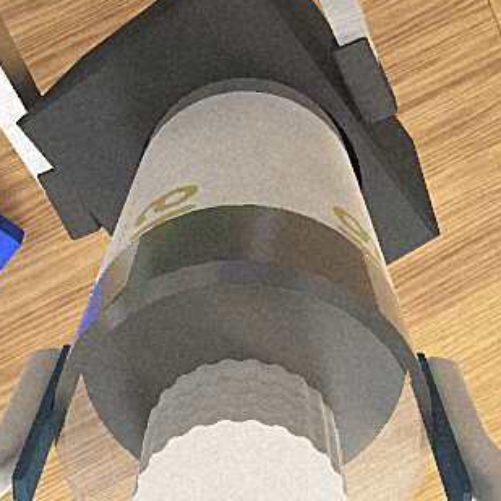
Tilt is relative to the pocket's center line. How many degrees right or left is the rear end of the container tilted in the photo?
3.8° right.

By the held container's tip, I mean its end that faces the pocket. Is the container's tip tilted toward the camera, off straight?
No.

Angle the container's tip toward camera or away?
toward

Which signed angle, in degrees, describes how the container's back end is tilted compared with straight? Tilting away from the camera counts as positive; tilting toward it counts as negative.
-4.2°

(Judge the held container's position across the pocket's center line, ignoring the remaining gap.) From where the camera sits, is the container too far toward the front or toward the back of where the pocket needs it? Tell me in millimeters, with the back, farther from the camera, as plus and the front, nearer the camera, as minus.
-4.3 mm

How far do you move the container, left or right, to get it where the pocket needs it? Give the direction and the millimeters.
1.2 mm right
